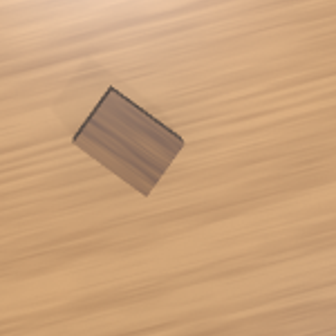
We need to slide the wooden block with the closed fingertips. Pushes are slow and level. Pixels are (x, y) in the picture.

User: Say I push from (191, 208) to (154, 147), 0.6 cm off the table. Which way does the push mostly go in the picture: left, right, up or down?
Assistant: up

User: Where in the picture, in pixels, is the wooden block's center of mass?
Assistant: (128, 140)

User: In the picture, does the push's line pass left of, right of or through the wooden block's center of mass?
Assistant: Right of it

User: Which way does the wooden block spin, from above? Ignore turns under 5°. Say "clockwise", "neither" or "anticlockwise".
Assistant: anticlockwise
